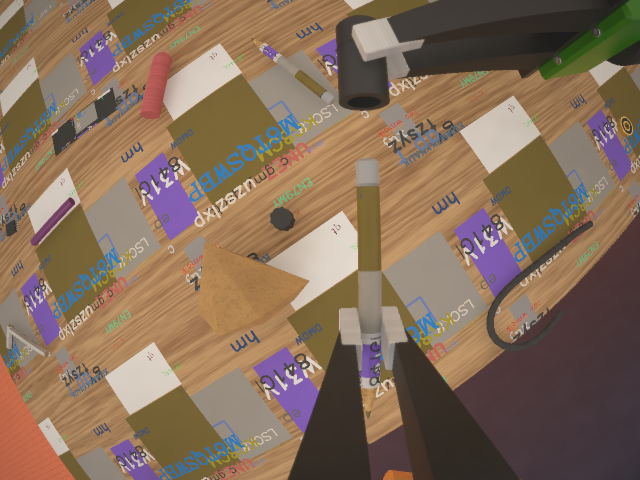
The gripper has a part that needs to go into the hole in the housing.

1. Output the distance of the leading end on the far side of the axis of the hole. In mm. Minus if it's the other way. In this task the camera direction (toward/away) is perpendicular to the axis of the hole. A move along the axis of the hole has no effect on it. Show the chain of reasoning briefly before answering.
Leading end at (366, 159), hole at (364, 102)
Gap along the axis ≈ 21.6 mm
Pushed straight in, it lands at (364, 103)
Its miss has a component of 1.5 px away from the camera
Scale that way ≈ 0.93 px/mm
Offset = 1.5 / 0.93 = 1.6 mm
=> 1.6
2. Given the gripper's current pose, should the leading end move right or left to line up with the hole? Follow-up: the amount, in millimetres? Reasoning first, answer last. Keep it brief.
Leading end at (366, 159), hole at (364, 102)
Gap along the axis ≈ 21.6 mm
Pushed straight in, it lands at (364, 103)
Its miss has a component of 0.1 px left
Scale that way ≈ 2.71 px/mm
Offset = 0.1 / 2.71 = 0.0 mm
=> 0.0 mm
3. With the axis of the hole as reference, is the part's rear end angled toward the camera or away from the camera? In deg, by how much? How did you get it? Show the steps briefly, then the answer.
Leading end at (366, 159)
50 mm back along its center line: (369, 298)
If it were straight, that would be at (369, 298)
The difference has a component of 0.0 px toward the camera
At about 0.55 px/mm, that's 0.0 / 0.55 = 0.0 mm
Its rear end leans asin(0.0 / 50) = 0° that way
=> 0°
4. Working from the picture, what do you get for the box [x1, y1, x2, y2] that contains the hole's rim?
[347, 96, 381, 107]
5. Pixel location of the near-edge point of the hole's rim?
(364, 96)
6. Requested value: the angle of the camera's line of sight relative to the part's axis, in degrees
79°
